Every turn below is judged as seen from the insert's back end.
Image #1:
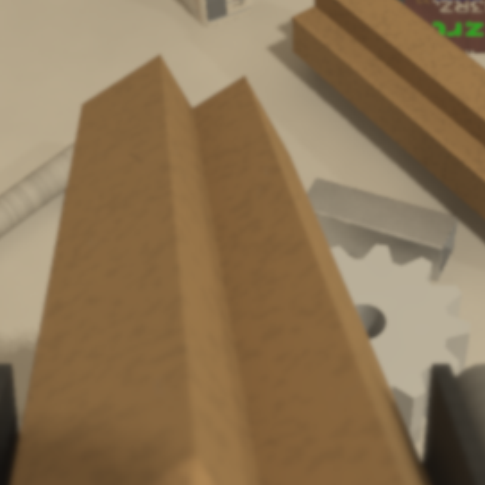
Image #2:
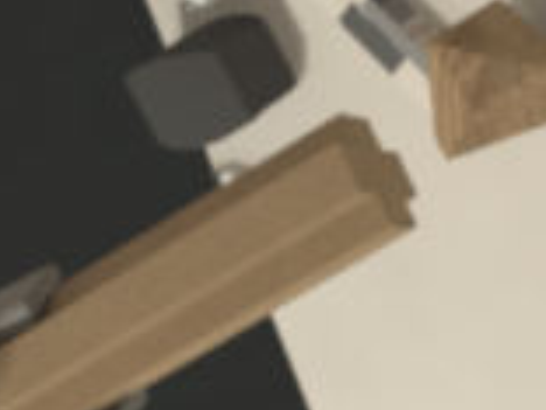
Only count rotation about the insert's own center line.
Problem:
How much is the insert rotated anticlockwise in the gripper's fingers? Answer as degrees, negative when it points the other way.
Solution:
31

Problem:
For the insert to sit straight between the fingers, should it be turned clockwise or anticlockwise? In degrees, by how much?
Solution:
clockwise, 31°
